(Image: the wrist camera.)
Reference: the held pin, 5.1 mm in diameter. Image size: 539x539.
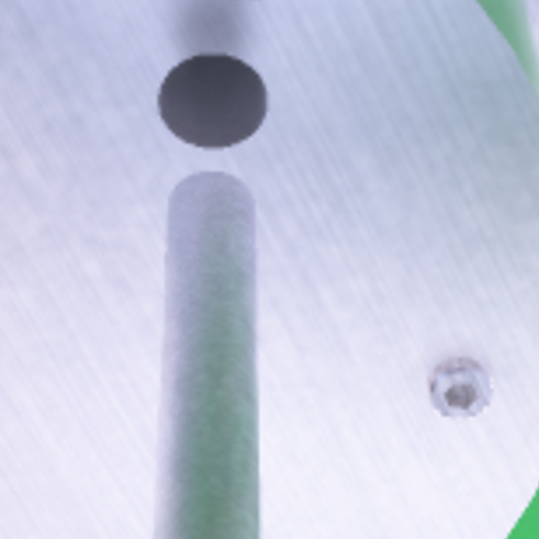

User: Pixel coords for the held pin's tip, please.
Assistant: [211, 208]

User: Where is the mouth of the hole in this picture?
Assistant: [213, 101]

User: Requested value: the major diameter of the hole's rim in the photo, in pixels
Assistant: 110 px

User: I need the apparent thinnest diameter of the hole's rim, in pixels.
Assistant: 94 px

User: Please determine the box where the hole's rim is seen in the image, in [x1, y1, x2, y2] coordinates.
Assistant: [157, 53, 268, 148]

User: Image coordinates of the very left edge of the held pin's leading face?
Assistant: [167, 207]

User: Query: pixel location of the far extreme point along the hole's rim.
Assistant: [212, 148]

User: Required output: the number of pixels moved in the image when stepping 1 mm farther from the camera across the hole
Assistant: 14.0

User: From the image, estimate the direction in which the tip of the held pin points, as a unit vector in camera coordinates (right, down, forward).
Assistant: [0.01, -0.47, 0.88]

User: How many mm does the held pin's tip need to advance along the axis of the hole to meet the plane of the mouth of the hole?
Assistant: 10.7 mm

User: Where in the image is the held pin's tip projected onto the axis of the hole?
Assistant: [212, 196]

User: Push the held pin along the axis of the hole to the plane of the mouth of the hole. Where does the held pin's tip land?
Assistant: [212, 112]

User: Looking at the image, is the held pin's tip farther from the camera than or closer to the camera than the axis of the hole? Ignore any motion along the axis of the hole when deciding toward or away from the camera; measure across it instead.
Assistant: Farther

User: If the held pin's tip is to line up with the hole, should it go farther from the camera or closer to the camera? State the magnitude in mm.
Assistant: Closer, 0.8 mm

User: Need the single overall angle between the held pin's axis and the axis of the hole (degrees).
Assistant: 0.2°
